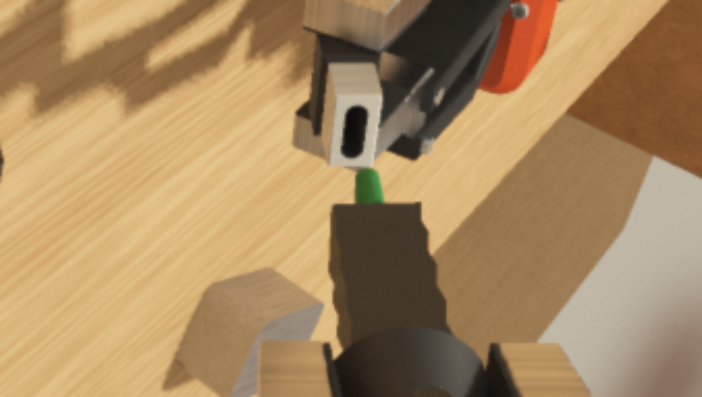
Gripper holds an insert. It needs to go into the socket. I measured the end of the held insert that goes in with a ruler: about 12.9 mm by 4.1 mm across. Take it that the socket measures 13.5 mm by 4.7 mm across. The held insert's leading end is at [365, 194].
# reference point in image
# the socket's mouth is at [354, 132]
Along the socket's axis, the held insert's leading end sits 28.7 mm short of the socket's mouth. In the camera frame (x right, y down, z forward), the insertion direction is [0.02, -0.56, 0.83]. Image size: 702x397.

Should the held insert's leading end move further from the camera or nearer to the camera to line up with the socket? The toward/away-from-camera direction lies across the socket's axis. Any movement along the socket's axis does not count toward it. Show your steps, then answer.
Tip at [365, 194], socket at [354, 132]
Gap along the axis ≈ 28.7 mm
Pushed straight in, it lands at [344, 98]
Its miss has a component of 35.3 px nearer to the camera
Scale that way ≈ 4.04 px/mm
Offset = 35.3 / 4.04 = 8.7 mm
Final answer: Further
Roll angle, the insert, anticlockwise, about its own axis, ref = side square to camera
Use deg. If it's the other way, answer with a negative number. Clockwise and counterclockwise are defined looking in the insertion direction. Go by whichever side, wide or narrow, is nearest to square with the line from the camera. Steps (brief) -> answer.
Across its tip, its midline runs from [354, 194] to [376, 194]
Square to the camera, that would run from [354, 196] to [376, 192]
So it's rolled about 10° clockwise
Final answer: -10
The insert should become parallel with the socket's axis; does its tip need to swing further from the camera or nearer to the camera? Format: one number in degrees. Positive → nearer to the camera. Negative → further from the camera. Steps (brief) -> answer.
If it were straight, the insert would be seen about 41° from end-on
It's seen about 44° from end-on
Its rear end leans 44 - 41 = 3° further from the camera, so its tip points nearer to the camera
Final answer: -3
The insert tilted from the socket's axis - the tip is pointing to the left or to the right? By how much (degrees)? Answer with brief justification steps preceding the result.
Tip at [365, 194]
30 mm back along its center line: [390, 332]
If it were straight, that would be at [394, 326]
The difference has a component of 4.6 px to the left
At about 6.84 px/mm, that's 4.6 / 6.84 = 0.7 mm
Its rear end leans asin(0.7 / 30) = 1° that way, so its tip points to the right
Final answer: Right, 1°
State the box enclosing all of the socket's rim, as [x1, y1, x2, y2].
[340, 105, 368, 158]
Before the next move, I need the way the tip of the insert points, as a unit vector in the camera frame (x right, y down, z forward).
[0.03, -0.60, 0.80]
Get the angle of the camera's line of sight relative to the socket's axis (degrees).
38°
